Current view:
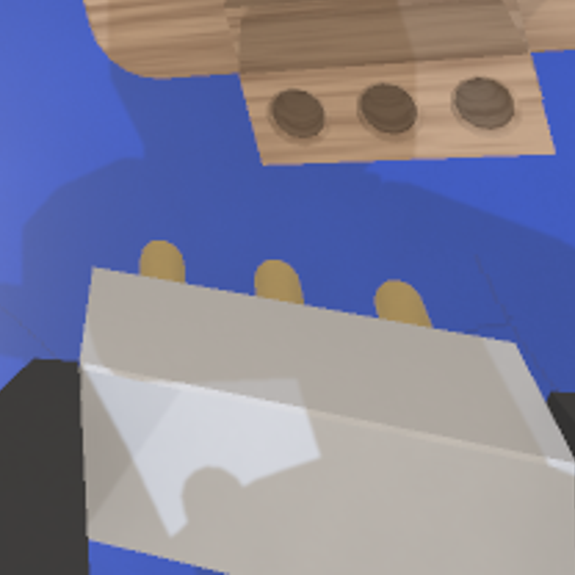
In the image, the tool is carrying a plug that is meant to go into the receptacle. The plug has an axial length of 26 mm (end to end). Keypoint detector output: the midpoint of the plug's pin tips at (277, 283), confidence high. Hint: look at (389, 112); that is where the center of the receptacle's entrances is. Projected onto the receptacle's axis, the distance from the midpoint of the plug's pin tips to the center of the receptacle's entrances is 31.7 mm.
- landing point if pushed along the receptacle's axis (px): (271, 93)
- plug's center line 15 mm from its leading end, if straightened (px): (281, 425)
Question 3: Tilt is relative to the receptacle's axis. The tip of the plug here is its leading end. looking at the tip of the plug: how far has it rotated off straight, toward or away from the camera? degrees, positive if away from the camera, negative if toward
+10°
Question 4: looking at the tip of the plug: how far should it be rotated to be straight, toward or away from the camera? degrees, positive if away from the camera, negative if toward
-10°
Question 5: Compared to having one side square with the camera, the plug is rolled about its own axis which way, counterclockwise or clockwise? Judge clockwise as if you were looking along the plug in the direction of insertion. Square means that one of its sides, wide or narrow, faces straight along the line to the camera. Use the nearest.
clockwise
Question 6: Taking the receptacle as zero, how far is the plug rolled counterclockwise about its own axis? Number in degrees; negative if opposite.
-15
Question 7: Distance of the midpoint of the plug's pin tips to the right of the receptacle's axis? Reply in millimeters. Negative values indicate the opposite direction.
-15.1
